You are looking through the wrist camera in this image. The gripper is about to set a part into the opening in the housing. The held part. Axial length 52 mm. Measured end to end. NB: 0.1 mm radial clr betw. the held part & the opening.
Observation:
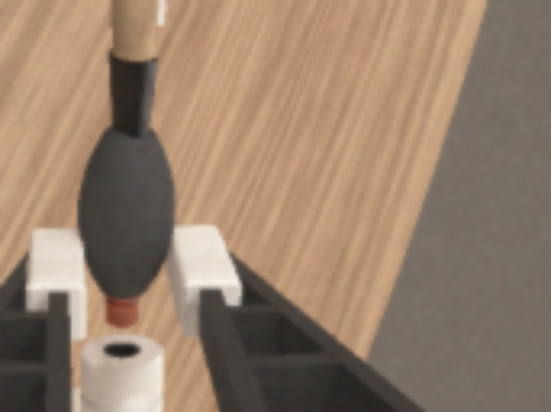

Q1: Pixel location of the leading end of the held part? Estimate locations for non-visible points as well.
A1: (121, 320)

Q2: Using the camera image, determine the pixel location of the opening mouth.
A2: (122, 350)

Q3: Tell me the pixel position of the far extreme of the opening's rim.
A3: (122, 342)

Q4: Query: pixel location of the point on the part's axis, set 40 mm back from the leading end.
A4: (132, 60)

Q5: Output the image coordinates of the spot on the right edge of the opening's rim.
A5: (139, 350)

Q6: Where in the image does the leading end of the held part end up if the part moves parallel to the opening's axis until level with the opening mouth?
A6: (121, 354)

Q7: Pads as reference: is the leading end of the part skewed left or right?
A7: left

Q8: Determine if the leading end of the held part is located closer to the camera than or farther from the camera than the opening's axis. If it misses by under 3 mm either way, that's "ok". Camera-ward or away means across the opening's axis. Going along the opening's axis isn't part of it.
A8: ok

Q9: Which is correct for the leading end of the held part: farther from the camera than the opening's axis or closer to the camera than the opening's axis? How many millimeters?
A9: closer, 1.5 mm

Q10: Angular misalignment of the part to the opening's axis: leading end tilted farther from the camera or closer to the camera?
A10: farther

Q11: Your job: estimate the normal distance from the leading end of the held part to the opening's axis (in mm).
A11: 1.5 mm
